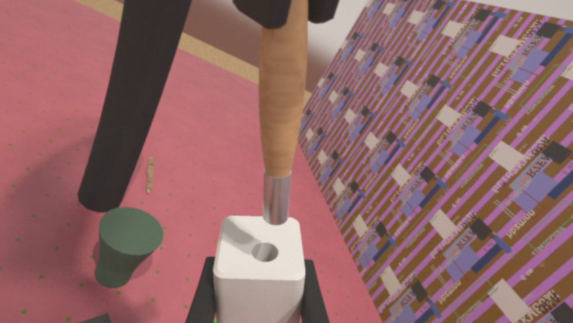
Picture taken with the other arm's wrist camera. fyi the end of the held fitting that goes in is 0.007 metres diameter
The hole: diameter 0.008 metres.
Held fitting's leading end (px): [275, 217]
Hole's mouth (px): [264, 251]
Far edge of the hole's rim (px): [265, 241]
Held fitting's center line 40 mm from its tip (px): [282, 73]
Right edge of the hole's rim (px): [278, 252]
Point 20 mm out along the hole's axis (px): [266, 197]
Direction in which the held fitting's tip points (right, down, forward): [-0.02, 0.89, 0.45]
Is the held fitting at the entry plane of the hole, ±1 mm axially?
No
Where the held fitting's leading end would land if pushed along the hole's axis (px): [273, 258]
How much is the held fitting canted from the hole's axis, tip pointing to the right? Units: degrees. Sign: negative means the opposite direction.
0.0
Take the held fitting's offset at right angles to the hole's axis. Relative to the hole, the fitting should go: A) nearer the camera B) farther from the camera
B
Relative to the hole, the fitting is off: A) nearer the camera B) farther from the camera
A
